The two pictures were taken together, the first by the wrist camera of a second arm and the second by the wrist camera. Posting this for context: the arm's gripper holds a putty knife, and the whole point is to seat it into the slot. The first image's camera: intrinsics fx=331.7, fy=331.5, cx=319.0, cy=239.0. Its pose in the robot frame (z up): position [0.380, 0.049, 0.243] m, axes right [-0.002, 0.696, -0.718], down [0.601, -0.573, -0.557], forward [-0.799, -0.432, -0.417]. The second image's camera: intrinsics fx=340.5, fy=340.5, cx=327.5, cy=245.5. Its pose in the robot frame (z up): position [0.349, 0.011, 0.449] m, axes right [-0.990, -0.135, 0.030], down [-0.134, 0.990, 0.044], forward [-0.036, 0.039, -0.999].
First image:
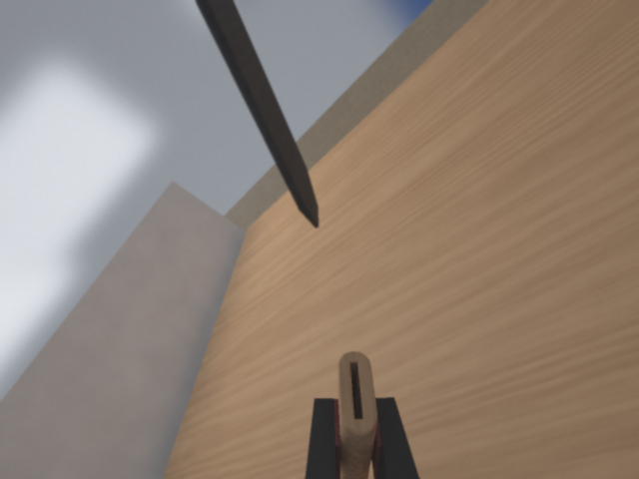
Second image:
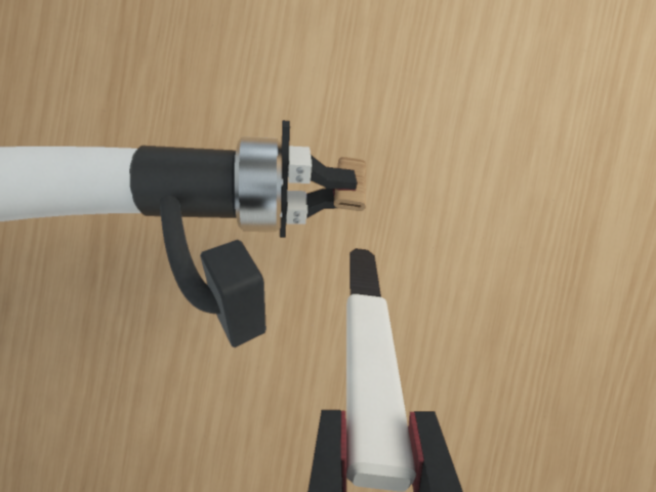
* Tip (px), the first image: (317, 216)
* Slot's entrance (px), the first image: (356, 388)
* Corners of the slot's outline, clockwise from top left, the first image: (350, 362), (357, 362), (363, 418), (354, 418)
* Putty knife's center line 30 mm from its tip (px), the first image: (254, 82)
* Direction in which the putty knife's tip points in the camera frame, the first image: [0.35, 0.74, 0.58]
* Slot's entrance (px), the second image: (349, 205)
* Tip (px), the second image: (361, 249)
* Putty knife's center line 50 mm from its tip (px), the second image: (365, 290)
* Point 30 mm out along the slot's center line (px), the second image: (348, 230)
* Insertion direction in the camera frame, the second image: [0.07, -0.72, 0.69]
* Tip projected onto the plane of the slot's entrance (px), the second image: (361, 196)
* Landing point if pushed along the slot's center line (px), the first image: (323, 364)
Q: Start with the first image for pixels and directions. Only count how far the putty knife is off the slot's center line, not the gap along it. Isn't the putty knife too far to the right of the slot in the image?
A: No
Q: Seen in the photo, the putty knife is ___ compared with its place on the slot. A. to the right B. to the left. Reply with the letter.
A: B
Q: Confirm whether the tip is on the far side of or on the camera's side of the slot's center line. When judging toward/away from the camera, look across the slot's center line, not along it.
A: Far side
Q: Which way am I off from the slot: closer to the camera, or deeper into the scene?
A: Deeper into the scene.
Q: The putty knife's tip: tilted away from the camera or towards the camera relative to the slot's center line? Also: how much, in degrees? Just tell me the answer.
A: Away, 2°
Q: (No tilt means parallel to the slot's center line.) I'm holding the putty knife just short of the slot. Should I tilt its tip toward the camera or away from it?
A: Toward the camera.
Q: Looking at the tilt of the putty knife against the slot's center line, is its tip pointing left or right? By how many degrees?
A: Right, 19°
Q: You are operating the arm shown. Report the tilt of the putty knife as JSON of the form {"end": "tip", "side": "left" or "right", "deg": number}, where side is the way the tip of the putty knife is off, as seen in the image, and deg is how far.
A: {"end": "tip", "side": "right", "deg": 19}
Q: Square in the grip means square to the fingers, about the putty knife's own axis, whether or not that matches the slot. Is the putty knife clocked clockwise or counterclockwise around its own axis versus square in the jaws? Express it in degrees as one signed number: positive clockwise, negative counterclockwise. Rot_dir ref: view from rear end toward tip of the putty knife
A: 9
